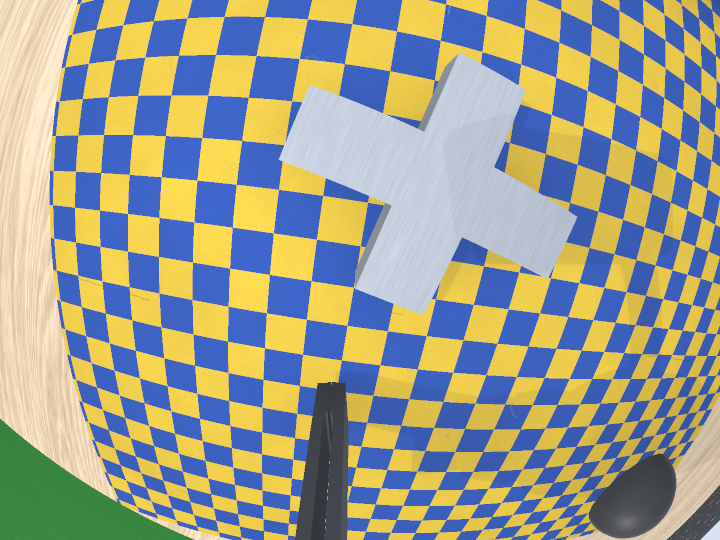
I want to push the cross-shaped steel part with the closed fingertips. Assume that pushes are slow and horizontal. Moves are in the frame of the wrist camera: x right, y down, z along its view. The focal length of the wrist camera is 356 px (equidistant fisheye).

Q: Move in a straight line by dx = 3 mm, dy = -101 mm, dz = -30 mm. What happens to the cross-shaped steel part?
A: It slides, and turns clockwise by about 40° (seen from above).
